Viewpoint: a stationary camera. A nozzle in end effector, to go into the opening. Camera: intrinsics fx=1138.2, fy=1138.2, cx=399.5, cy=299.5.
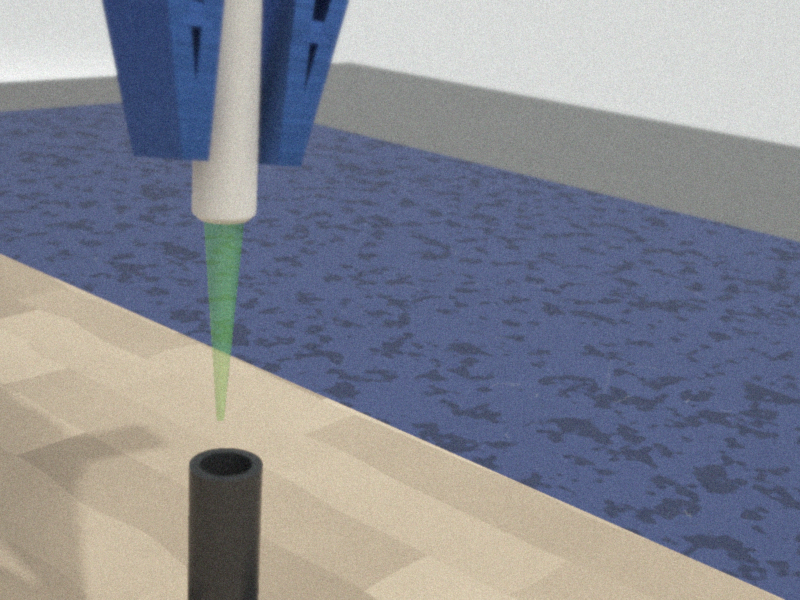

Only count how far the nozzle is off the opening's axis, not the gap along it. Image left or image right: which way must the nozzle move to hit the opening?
Image right

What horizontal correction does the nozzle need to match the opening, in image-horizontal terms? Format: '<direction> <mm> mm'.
right 1.2 mm

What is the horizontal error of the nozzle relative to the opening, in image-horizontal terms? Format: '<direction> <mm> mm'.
left 1.2 mm
